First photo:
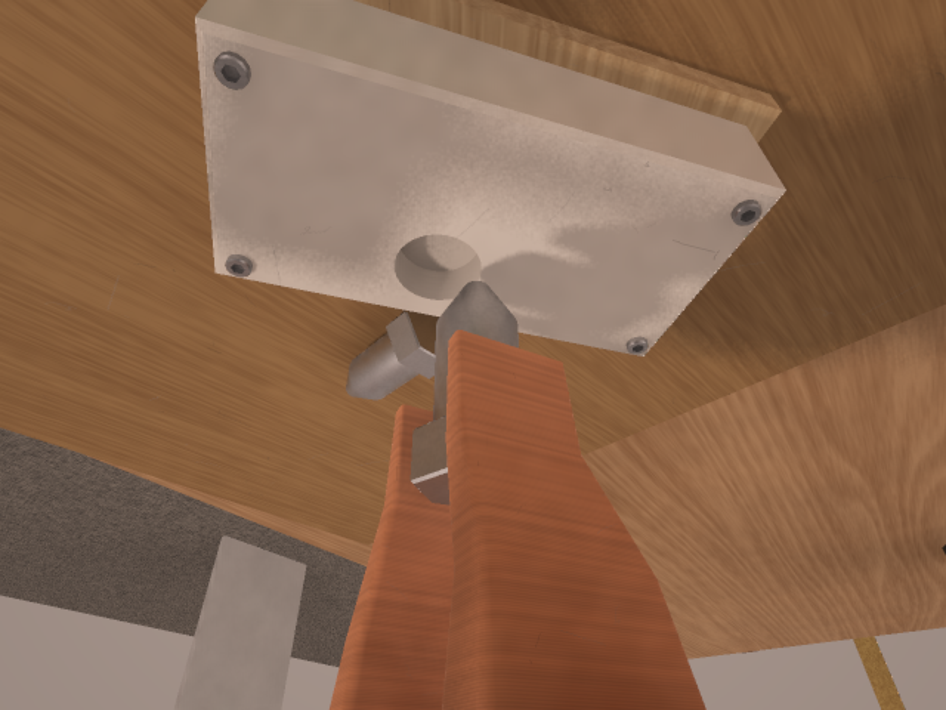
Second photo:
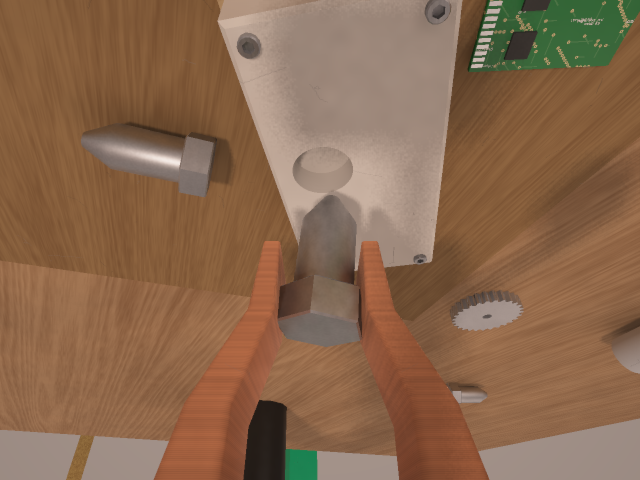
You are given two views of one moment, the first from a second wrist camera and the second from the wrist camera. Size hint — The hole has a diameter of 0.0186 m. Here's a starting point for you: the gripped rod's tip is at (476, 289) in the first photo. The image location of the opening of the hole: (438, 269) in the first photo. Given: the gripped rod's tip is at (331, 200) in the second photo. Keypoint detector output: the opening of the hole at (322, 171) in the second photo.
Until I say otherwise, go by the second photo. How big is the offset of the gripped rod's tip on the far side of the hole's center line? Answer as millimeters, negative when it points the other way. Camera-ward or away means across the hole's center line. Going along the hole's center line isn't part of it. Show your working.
The second photo: tip at (331, 200), hole at (322, 171)
The first photo: tip at (476, 289), hole at (438, 269)
Let g be the gap along the axis, d the offset away from the second photo's camera, and s the offset to the right in the second photo
s ≈ 2.2 mm
In the second photo it looks 9.2 mm out along the axis: 0.67 g + 0.74 d - 0.01 s = 9.2
In the first photo it looks 8.2 mm across the axis (right is positive): 0.95 d + 0.32 s = 8.2
Solving: g = 5.0 mm, d = 7.9 mm
So: 7.9
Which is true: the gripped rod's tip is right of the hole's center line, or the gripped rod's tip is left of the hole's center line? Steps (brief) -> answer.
Tip at (331, 200), hole at (322, 171)
Gap along the axis ≈ 5.0 mm
Pushed straight in, it lands at (330, 189)
Its miss has a component of 7.2 px right
Scale that way ≈ 3.19 px/mm
Offset = 7.2 / 3.19 = 2.3 mm
So: Right
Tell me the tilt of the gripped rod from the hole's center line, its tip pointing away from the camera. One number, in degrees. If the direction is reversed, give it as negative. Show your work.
If it were straight, the gripped rod would be seen about 46° from end-on
It's seen about 49° from end-on
Its tail end leans 49 - 46 = 3° away from the camera, so its tip points towards the camera
So: -3
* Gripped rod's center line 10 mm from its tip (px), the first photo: (477, 328)
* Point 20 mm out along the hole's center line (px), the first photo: (435, 340)
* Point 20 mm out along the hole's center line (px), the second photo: (324, 221)
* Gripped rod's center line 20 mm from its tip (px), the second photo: (326, 254)
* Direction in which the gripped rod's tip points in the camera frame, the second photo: [0.09, -0.82, 0.57]
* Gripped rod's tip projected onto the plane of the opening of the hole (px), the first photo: (476, 272)
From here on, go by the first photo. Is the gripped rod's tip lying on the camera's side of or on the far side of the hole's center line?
Far side
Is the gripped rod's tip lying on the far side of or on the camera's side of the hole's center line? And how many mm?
0.8 mm to the far side
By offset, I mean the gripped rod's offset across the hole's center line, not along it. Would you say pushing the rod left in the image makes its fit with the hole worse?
No
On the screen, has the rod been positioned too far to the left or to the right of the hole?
It has been positioned too far to the right.
